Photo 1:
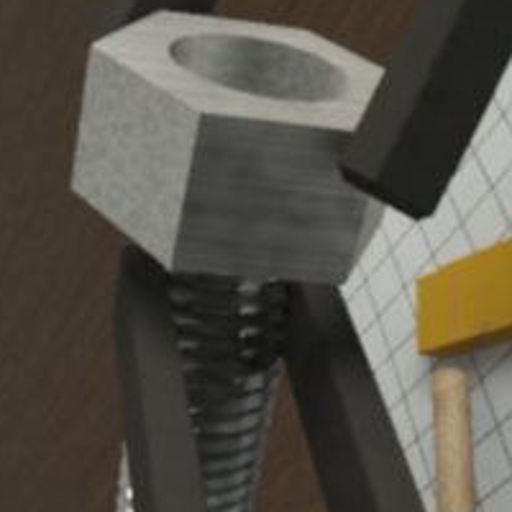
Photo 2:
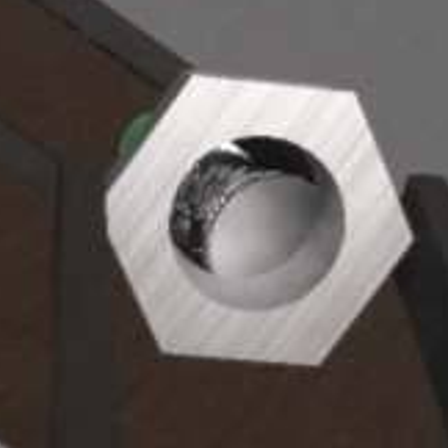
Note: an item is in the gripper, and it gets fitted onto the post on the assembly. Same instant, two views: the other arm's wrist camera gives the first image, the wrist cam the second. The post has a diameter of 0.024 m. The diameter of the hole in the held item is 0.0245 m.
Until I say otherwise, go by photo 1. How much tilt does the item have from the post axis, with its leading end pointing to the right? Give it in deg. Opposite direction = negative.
-4
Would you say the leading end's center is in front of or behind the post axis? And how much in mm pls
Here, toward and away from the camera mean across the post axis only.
in front, 11.3 mm
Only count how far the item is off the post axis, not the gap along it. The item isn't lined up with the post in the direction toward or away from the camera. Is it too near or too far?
Too near
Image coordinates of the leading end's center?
(232, 206)
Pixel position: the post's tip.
(228, 220)
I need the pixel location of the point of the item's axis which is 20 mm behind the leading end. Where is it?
(261, 68)
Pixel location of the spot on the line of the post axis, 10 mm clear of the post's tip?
(237, 158)
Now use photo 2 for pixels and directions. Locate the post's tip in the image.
(276, 245)
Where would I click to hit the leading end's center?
(240, 201)
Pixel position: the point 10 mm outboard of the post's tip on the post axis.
(290, 256)
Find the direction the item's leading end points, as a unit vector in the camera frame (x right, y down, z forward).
[0.01, -0.14, 0.99]
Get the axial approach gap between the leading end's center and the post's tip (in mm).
7.5 mm
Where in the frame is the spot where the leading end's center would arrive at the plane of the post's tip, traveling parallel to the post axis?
(231, 194)
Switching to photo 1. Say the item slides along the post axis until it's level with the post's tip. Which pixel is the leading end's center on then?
(225, 254)
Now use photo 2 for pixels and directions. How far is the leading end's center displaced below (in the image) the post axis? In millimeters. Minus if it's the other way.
-8.4
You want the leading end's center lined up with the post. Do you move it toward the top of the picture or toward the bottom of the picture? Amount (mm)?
down, 8.4 mm
